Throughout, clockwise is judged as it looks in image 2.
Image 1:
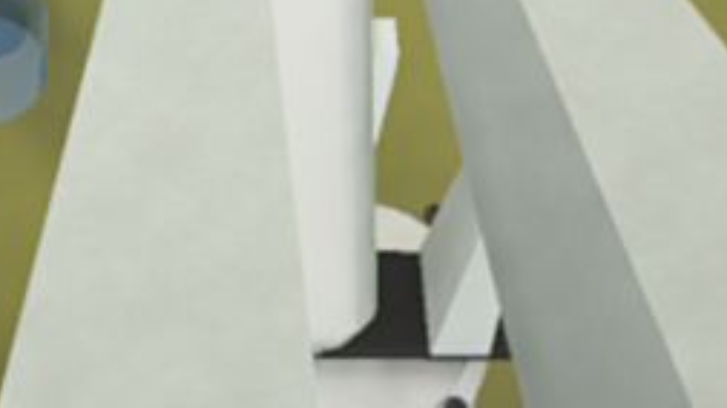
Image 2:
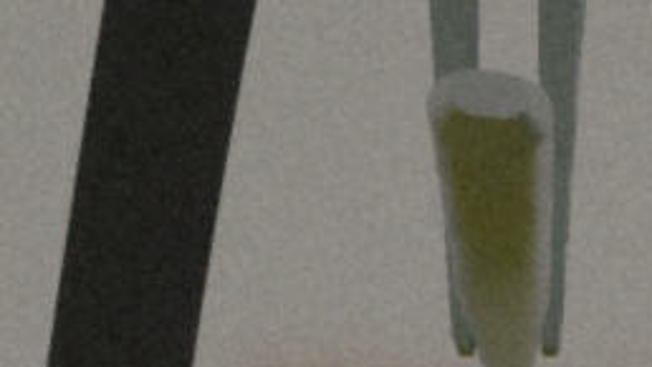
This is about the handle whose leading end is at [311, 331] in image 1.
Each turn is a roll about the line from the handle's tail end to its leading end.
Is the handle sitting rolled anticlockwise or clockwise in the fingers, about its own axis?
Clockwise
